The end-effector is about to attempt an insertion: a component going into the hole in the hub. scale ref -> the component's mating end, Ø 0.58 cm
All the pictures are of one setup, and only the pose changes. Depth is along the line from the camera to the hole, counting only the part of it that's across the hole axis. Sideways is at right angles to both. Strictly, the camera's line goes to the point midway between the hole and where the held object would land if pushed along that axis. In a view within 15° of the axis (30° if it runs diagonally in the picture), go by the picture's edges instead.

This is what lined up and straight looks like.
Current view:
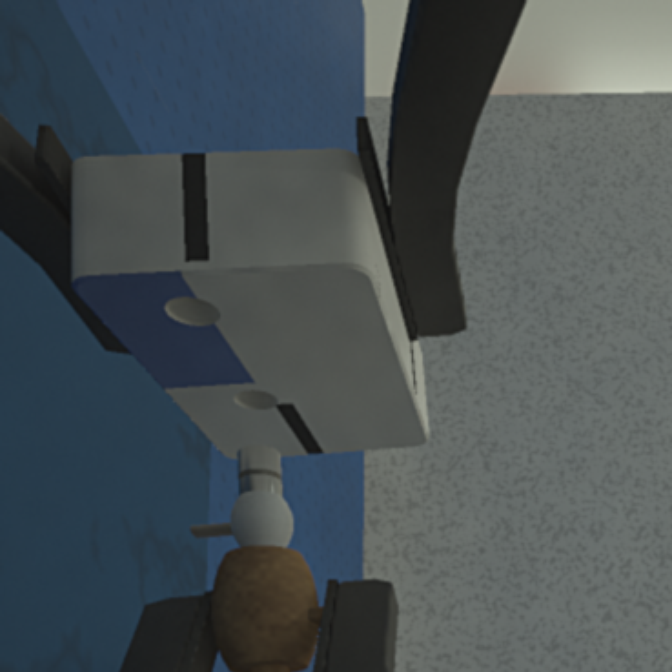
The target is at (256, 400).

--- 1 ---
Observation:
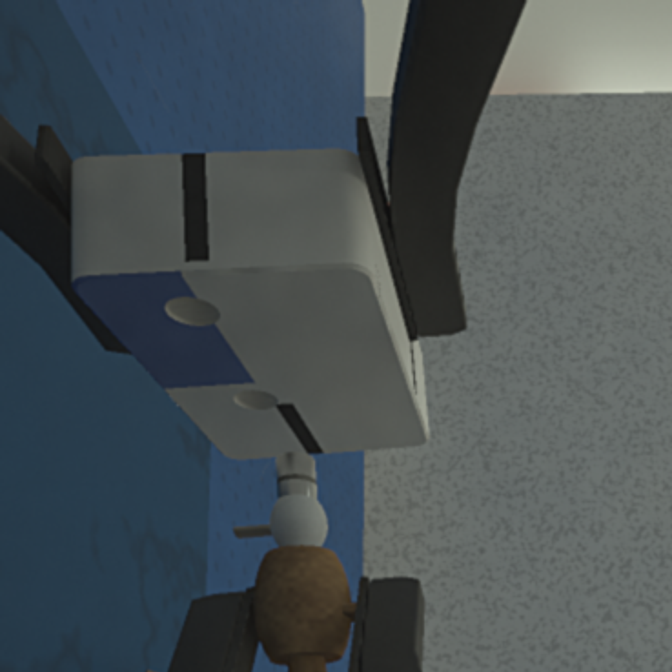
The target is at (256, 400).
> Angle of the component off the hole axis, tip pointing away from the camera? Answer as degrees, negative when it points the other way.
0

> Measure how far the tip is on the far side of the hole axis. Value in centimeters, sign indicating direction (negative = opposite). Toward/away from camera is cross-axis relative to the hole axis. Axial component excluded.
0.8

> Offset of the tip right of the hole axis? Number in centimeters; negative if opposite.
0.5
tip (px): (295, 459)

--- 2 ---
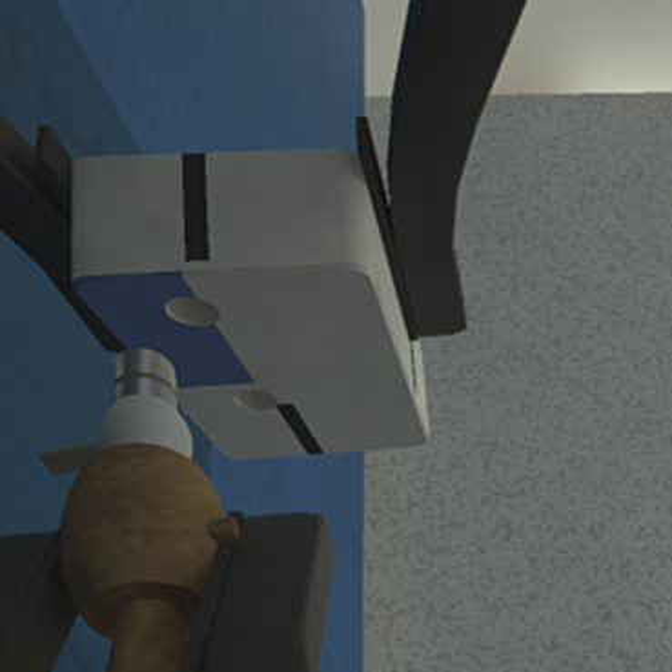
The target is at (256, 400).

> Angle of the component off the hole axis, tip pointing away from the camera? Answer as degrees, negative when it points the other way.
20

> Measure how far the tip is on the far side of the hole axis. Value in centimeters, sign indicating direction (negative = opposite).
-3.1

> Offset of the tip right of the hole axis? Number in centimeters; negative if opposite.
-1.2
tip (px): (144, 369)

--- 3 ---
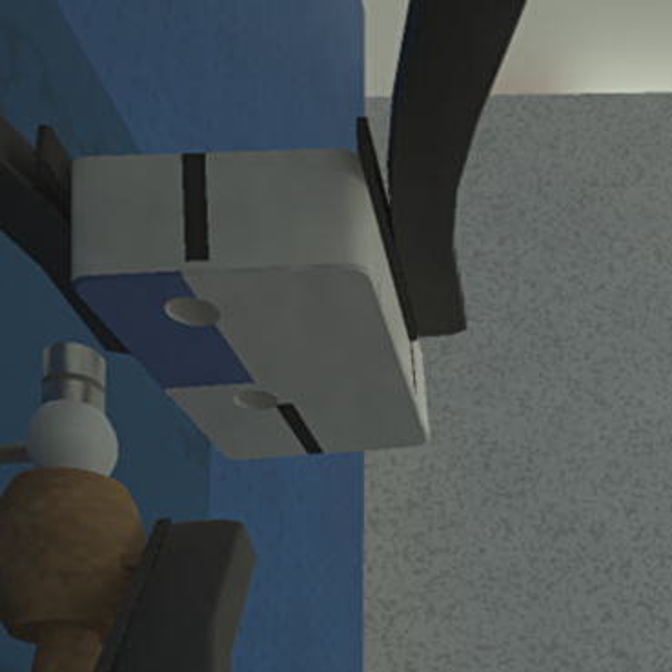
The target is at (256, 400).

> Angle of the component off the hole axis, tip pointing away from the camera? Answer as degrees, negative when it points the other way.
2

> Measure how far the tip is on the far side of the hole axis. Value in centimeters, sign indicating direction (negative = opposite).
-2.4

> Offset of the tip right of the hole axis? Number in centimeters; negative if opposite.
-2.0
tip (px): (74, 356)
